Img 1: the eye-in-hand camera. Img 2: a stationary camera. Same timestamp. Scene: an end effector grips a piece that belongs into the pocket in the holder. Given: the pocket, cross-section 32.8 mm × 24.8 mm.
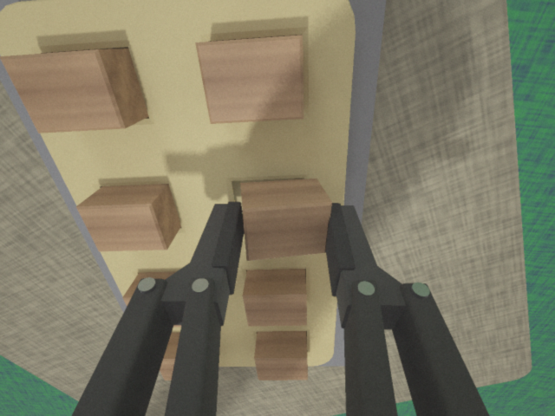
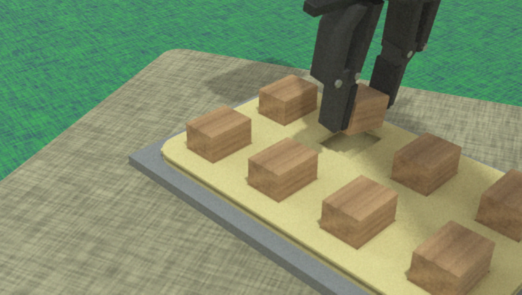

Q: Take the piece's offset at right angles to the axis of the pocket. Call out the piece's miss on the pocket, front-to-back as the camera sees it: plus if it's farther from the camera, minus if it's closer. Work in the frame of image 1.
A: -4.7 mm
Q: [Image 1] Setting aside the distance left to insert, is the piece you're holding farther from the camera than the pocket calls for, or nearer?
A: Nearer
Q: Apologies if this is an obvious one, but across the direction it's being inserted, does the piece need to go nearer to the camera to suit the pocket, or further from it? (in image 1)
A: further
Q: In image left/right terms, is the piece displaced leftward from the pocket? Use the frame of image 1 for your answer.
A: No
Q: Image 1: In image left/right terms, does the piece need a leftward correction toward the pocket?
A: Yes
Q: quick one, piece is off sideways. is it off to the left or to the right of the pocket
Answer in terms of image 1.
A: to the right
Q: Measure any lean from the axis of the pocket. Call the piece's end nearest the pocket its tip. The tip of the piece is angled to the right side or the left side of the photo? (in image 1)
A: It is angled to the left side.
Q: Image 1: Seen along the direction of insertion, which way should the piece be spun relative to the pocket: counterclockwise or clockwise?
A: It should be spun counterclockwise.
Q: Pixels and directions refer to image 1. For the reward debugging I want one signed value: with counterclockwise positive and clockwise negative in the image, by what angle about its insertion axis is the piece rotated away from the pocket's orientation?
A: -4°
